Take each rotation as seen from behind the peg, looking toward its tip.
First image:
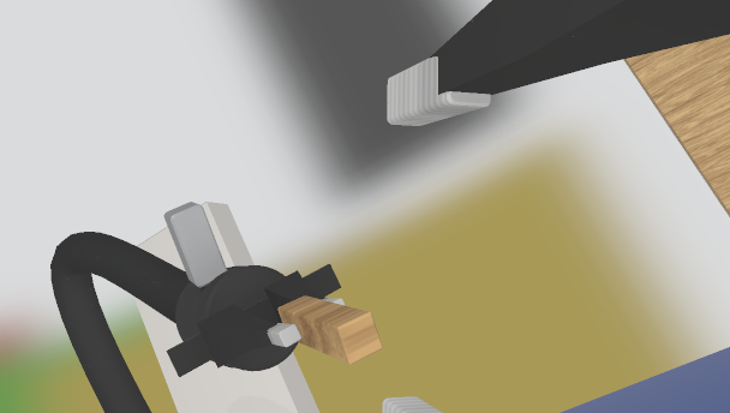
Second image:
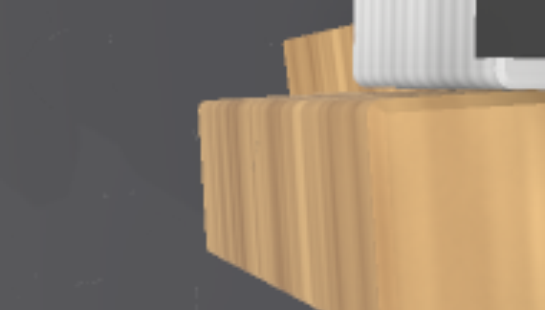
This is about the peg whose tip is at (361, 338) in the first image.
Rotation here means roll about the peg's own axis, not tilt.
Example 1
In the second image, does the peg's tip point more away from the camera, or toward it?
away

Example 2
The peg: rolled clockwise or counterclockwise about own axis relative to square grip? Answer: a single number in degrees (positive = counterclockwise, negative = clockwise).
4
